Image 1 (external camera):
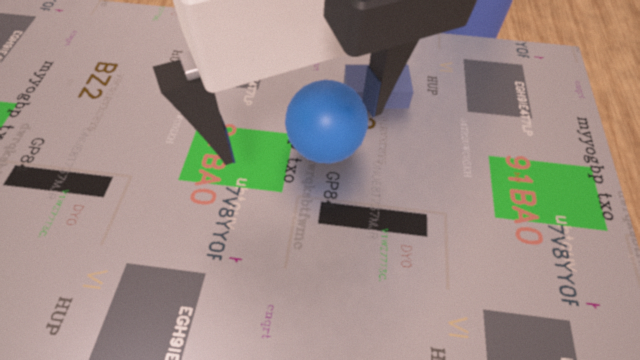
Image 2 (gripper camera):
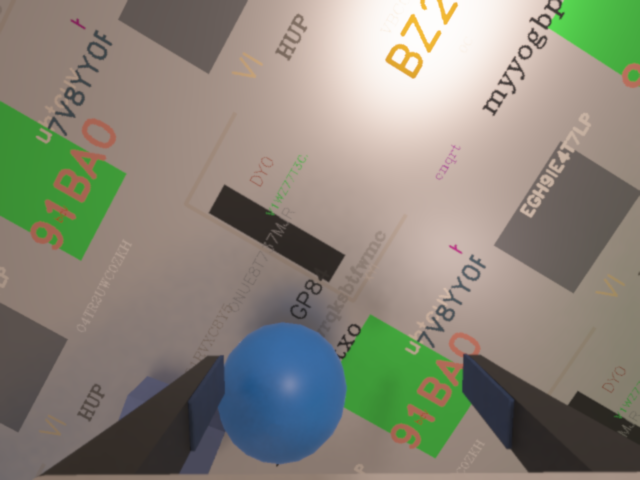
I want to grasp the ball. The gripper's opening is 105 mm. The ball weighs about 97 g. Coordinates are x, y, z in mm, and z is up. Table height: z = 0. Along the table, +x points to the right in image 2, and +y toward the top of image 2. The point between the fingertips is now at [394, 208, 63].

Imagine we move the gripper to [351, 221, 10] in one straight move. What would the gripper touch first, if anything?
Nothing

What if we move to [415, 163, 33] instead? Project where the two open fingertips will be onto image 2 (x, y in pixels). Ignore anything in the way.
[280, 425] and [472, 424]

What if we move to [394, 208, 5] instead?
[251, 327] and [421, 326]
